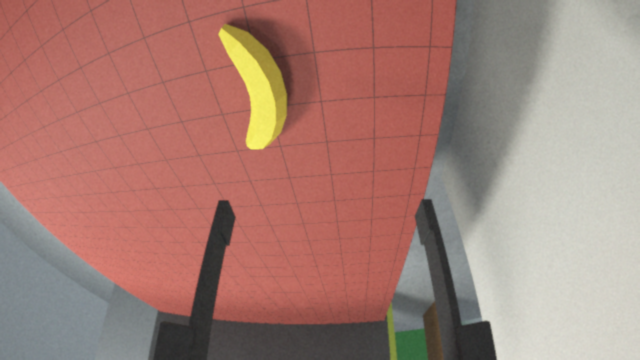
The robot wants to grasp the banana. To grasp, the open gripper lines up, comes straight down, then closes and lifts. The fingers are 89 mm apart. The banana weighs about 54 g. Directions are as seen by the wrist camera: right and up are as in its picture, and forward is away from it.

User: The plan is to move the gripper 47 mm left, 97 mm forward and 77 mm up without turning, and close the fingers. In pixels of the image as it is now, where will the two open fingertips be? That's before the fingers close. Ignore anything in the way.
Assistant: [217, 108] and [319, 103]

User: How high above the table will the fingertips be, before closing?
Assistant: 9 mm

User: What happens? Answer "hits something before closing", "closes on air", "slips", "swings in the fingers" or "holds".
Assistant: holds

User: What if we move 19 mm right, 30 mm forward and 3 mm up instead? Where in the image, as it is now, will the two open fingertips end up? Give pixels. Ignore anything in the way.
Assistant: [279, 198] and [429, 197]

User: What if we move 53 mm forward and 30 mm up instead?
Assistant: [256, 155] and [390, 154]

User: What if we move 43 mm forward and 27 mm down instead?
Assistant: [254, 243] and [393, 243]

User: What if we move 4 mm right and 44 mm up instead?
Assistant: [241, 118] and [423, 117]
